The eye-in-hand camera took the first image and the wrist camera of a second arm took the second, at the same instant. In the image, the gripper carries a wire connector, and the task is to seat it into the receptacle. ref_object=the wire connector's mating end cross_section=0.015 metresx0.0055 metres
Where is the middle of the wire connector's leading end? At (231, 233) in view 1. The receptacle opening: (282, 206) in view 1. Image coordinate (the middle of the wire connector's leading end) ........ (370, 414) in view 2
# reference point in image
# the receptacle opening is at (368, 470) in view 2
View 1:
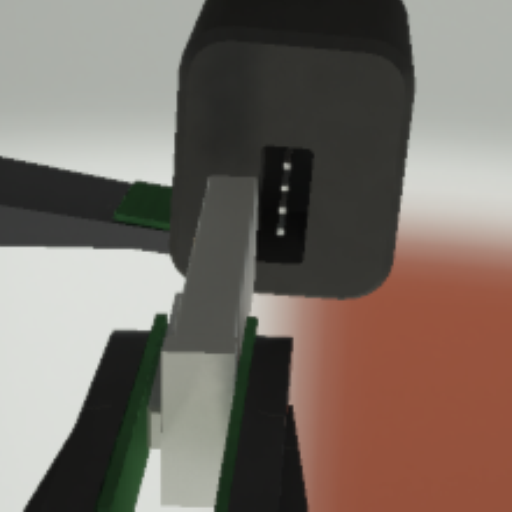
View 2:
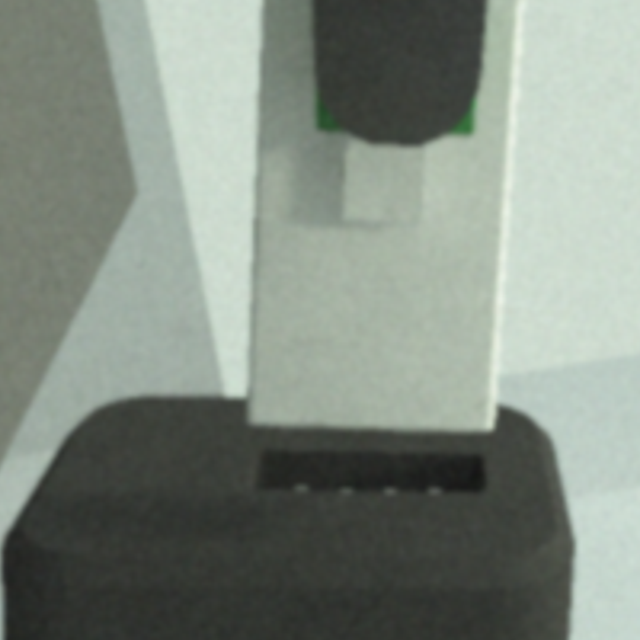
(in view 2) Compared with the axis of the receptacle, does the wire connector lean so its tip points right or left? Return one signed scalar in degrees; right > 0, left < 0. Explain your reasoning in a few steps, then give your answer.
Tip at (370, 414)
10 mm back along its center line: (379, 259)
If it were straight, that would be at (375, 260)
The difference has a component of 3.8 px right
At about 16.41 px/mm, that's 3.8 / 16.41 = 0.2 mm
Its back end leans asin(0.2 / 10) = 1° that way, so its tip points left
Answer: -1

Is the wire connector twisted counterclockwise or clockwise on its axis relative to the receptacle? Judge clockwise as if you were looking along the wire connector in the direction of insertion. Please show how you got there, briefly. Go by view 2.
Across its tip, its midline runs from (249, 410) to (489, 417)
Matched to the receptacle, that would run from (249, 409) to (490, 418)
So it's rolled about 2° counterclockwise
Answer: Counterclockwise

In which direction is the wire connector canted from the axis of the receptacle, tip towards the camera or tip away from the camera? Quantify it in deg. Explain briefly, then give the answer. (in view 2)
Tip at (370, 414)
10 mm back along its center line: (379, 259)
If it were straight, that would be at (375, 260)
The difference has a component of 0.9 px away from the camera
At about 4.59 px/mm, that's 0.9 / 4.59 = 0.2 mm
Its back end leans asin(0.2 / 10) = 1° that way, so its tip points towards the camera
Answer: Towards, 1°

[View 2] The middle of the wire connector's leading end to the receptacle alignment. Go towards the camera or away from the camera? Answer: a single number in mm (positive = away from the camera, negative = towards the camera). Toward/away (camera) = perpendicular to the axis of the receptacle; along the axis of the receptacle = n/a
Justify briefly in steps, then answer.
View 2: tip at (370, 414), receptacle at (368, 470)
View 1: tip at (231, 233), receptacle at (282, 206)
Let g be the gap along the axis, d the offset away from view 2's camera, and s the offset to the right in view 2
s ≈ 0.0 mm
In view 2 it looks 3.5 mm out along the axis: 0.91 g + 0.42 d = 3.5
In view 1 it looks -5.2 mm across the axis (right is positive): 1.0 d + 0.07 s = -5.2
Solving: g = 6.2 mm, d = -5.2 mm
Answer: 5.2
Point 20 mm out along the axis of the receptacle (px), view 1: (267, 314)
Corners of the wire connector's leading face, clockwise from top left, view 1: (208, 173), (259, 176), (253, 290), (205, 288)
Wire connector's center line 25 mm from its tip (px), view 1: (202, 397)
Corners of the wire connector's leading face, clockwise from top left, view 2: (253, 394), (486, 402), (493, 434), (244, 427)
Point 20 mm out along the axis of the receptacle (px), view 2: (377, 180)
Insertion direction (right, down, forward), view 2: [-0.05, 0.98, 0.20]
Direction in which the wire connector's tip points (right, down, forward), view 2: [-0.07, 0.98, 0.18]
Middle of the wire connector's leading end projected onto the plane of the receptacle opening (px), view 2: (367, 505)
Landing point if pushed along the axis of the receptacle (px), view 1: (238, 203)
